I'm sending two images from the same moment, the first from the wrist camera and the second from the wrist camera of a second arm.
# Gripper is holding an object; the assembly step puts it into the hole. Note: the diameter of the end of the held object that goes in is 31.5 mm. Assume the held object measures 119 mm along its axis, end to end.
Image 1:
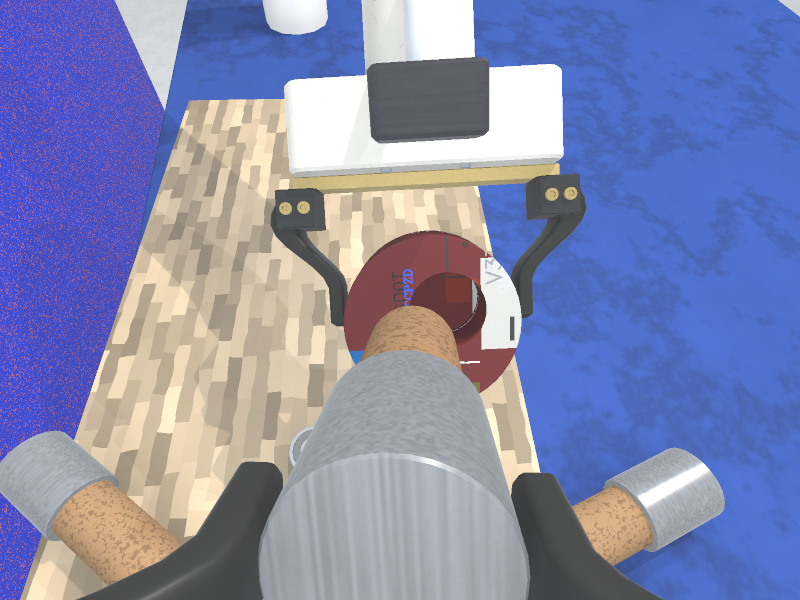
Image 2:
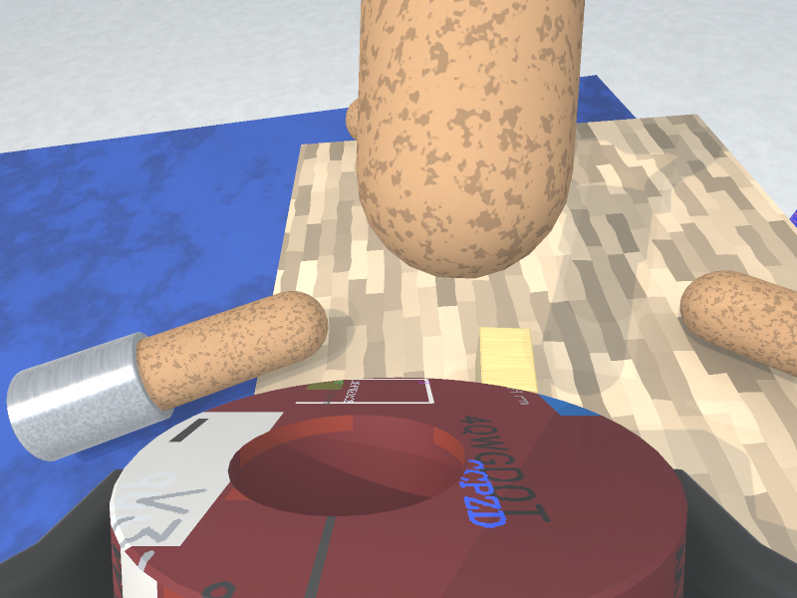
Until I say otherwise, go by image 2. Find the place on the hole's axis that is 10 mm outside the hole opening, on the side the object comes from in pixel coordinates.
(350, 387)
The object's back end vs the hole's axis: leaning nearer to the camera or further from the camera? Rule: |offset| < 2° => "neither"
neither
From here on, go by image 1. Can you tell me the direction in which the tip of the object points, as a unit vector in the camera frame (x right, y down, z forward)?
[0.05, -0.20, 0.98]
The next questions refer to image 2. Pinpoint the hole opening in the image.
(351, 452)
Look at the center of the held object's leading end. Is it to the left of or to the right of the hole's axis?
Right
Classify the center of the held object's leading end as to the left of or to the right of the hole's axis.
Right
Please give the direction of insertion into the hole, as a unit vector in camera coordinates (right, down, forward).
[0.00, 1.00, 0.08]
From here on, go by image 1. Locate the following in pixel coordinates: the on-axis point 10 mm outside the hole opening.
(449, 316)
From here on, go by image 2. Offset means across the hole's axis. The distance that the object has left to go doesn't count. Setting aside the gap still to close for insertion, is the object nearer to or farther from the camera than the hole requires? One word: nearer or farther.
farther
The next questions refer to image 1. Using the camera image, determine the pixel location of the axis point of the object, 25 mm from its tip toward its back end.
(411, 358)
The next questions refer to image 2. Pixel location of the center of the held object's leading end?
(456, 277)
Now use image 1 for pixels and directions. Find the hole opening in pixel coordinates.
(447, 310)
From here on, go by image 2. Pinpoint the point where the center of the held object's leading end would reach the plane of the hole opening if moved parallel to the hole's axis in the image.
(454, 443)
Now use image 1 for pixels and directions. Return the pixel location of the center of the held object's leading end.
(413, 337)
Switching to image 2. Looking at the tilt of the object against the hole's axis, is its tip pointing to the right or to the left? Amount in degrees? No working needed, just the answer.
2° left
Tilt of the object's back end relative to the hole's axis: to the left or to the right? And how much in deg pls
2° right
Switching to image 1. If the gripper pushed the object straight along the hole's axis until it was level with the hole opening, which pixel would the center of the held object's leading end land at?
(412, 320)
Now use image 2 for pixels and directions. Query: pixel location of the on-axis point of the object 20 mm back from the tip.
(462, 143)
